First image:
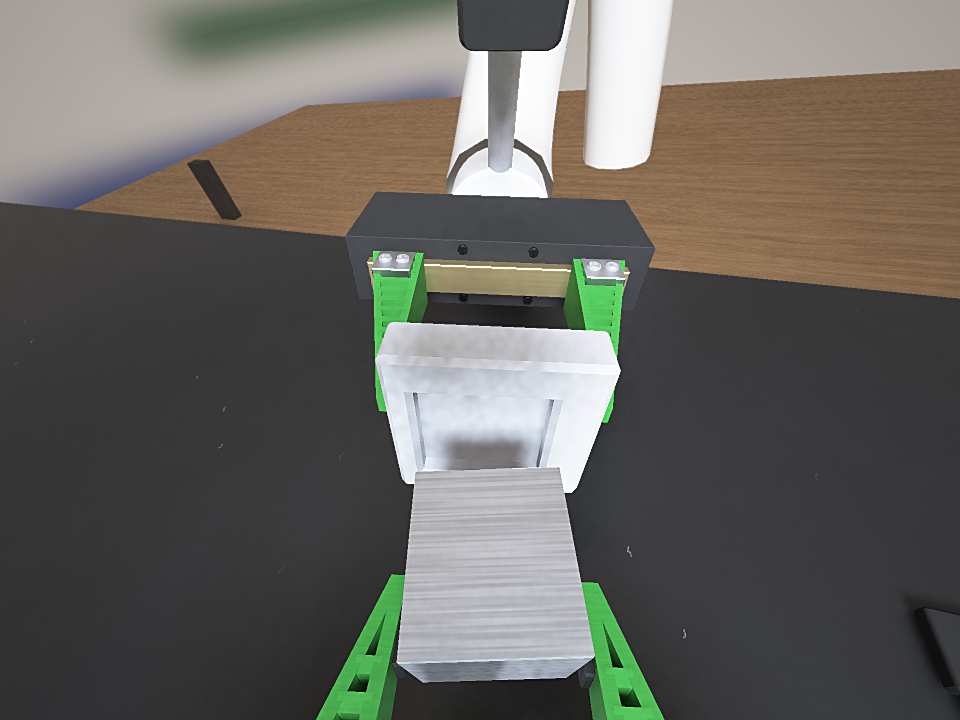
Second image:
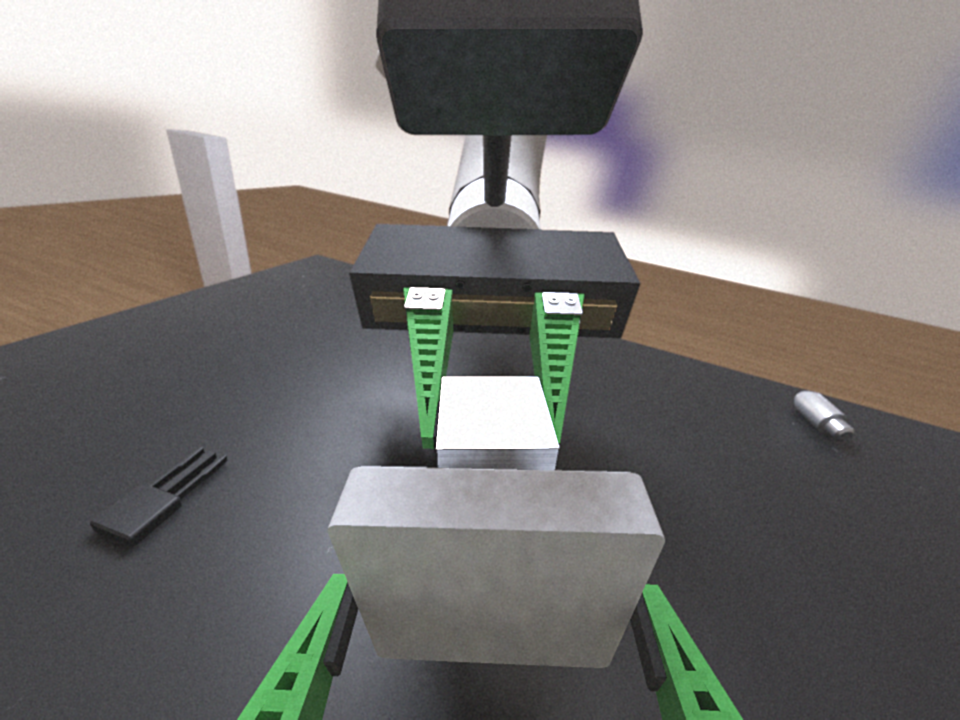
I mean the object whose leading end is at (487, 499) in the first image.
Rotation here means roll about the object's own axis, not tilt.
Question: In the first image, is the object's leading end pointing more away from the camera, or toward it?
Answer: Away
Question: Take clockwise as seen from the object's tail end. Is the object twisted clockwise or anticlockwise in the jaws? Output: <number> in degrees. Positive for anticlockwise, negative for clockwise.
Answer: 0
